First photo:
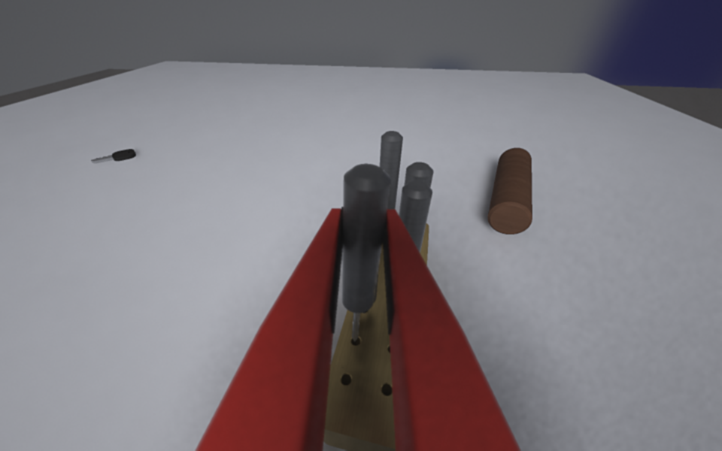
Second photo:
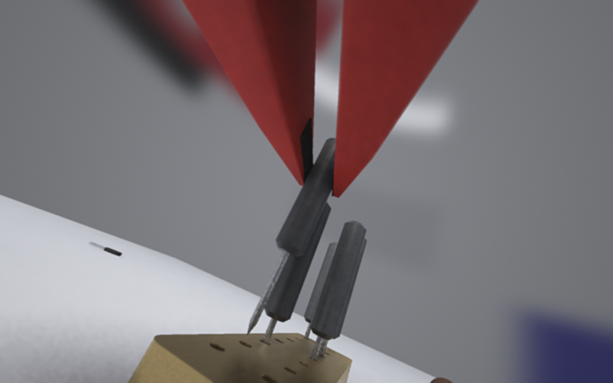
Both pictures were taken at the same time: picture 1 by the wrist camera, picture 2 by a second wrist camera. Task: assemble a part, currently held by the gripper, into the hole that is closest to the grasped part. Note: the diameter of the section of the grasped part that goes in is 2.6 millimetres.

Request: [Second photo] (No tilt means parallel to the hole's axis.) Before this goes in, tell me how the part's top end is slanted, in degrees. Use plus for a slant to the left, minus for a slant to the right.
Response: -2.5°
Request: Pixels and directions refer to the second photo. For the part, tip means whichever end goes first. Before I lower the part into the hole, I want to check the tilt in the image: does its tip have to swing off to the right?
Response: Yes
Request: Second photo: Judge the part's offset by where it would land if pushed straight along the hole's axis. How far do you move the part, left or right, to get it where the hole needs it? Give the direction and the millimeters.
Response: 0.8 mm right
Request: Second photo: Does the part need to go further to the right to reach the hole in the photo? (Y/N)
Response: Y
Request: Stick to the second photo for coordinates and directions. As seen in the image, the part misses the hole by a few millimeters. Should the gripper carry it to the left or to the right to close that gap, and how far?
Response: To the right, 0.8 mm
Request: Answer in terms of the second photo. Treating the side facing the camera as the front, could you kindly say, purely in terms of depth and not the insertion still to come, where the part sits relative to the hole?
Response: In front of it
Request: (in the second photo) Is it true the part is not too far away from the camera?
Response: Yes
